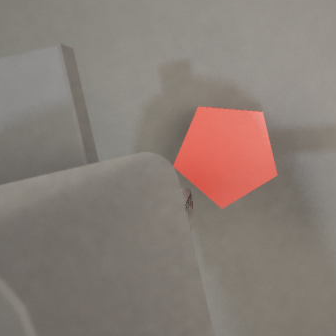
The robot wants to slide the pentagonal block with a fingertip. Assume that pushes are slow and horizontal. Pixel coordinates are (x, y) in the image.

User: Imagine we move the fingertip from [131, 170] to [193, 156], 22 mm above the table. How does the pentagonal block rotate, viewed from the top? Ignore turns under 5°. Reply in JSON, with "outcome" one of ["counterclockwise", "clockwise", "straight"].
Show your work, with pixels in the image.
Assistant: In the image, it goes mostly right.
The center of mass is at [228, 148].
The push's line passes through the center of mass.
Pushing right, through the center of mass, slides it with almost no turn.
Answer: {"outcome": "straight"}
